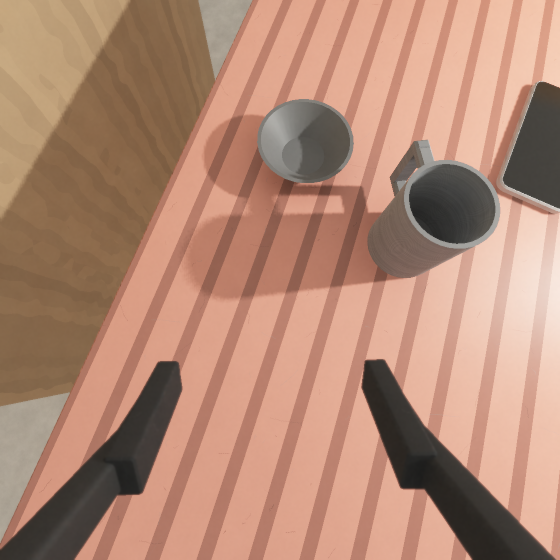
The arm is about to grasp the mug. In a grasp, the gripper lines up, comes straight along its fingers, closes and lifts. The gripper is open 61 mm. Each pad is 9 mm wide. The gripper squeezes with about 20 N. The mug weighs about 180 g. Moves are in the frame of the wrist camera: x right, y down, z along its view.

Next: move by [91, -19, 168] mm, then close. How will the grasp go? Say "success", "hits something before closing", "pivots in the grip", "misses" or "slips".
misses

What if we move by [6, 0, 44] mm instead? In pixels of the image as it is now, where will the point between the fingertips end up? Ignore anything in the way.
[287, 346]

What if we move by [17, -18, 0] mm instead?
[322, 320]

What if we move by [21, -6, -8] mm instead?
[340, 364]

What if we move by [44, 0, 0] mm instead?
[403, 374]
